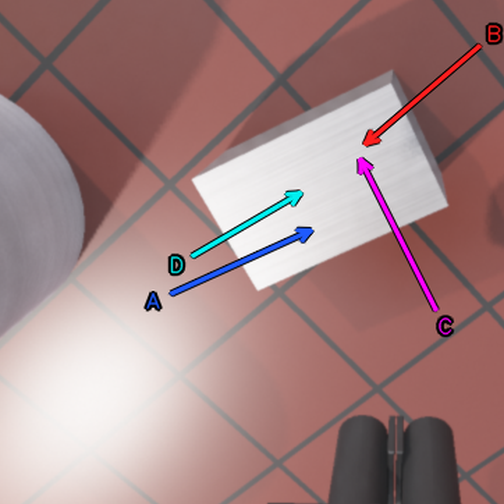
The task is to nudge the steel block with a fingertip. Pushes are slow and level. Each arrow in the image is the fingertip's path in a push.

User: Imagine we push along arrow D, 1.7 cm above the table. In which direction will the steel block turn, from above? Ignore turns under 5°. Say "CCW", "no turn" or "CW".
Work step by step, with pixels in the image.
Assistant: The push goes from [193, 255] to [299, 193].
In the image, it goes mostly right.
The center of mass is at [327, 176].
The push's line passes through the center of mass.
Pushing right, through the center of mass, slides it with almost no turn.
Answer: no turn
